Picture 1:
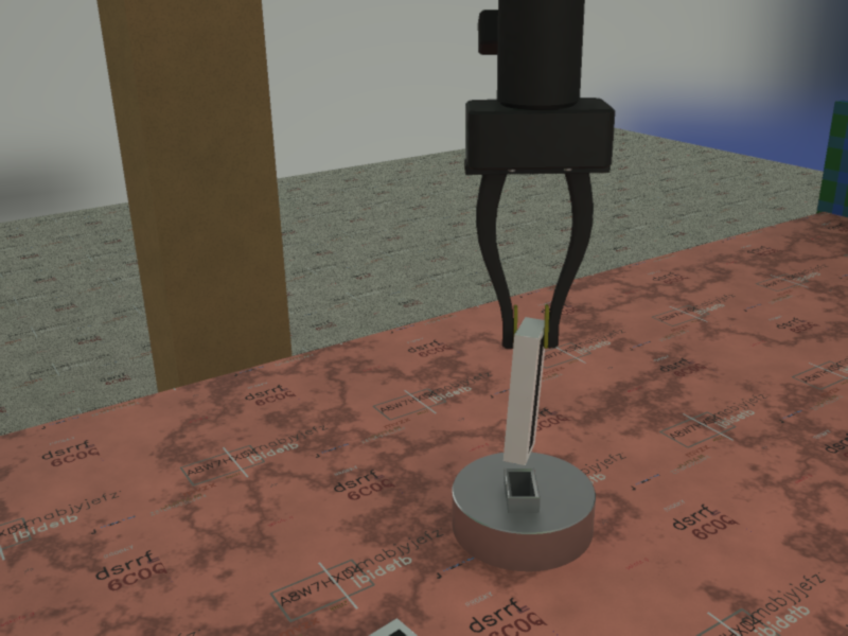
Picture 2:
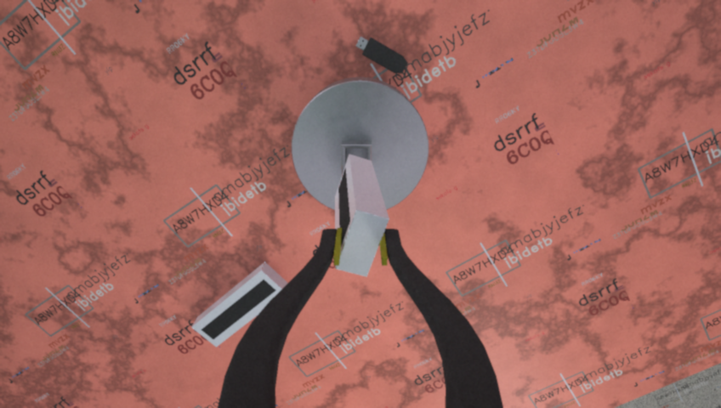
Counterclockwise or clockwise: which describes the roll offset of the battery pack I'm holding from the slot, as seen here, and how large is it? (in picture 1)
Clockwise, 18°.

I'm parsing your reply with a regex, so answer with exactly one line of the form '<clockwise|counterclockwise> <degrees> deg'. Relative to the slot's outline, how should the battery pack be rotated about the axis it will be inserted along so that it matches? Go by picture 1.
counterclockwise 18 deg

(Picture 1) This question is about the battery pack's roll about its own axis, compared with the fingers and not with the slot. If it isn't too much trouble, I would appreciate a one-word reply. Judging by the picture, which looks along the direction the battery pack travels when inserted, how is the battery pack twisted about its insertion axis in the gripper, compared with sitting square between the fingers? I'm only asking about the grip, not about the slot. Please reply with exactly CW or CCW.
CW

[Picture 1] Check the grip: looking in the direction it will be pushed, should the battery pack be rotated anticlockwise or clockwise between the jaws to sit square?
It should be rotated anticlockwise between the jaws.

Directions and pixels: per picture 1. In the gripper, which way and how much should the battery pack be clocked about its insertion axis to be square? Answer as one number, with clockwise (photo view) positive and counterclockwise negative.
-18°

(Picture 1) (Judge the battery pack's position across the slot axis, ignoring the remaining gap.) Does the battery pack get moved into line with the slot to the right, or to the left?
right

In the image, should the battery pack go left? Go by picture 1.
No

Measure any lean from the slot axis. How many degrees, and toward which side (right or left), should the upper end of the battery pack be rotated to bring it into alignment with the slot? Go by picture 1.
3° to the left

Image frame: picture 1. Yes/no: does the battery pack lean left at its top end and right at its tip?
no
